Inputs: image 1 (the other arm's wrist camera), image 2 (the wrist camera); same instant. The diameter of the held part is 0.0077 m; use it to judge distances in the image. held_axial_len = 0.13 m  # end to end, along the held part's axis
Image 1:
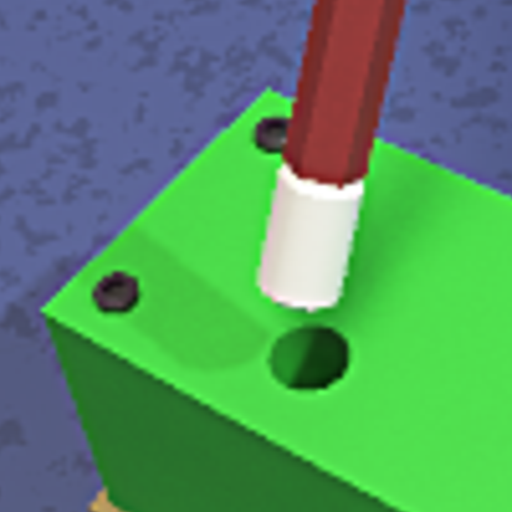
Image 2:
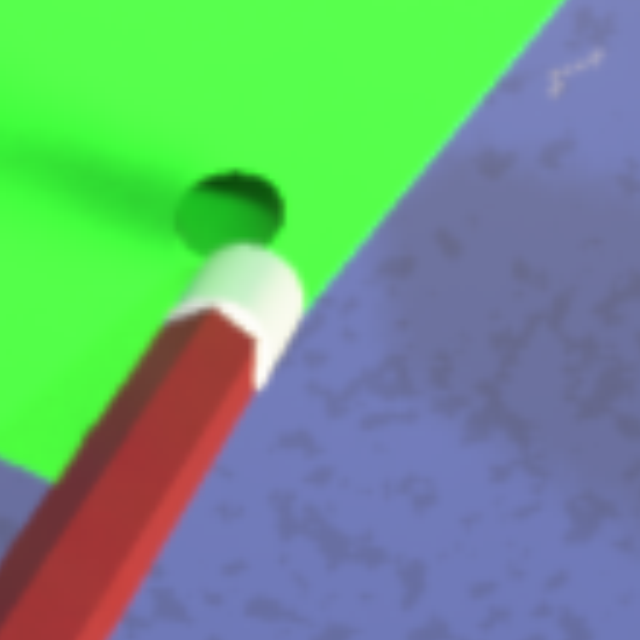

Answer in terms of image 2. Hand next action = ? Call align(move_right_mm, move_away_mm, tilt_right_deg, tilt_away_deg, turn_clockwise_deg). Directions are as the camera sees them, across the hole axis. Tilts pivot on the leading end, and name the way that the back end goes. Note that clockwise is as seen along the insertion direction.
align(0.0, -0.1, 17, 21, 0)
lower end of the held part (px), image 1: (296, 296)
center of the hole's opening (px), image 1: (309, 358)
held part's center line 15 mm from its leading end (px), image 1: (328, 149)
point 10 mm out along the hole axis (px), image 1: (297, 289)
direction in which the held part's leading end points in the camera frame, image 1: [-0.24, 0.90, 0.38]
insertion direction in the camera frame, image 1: [0.02, 0.70, 0.71]
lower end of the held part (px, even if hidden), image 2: (250, 292)
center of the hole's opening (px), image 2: (230, 216)
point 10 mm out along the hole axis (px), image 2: (252, 298)
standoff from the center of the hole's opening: 9.1 mm
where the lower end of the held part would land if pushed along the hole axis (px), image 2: (230, 217)
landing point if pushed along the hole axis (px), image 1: (308, 358)
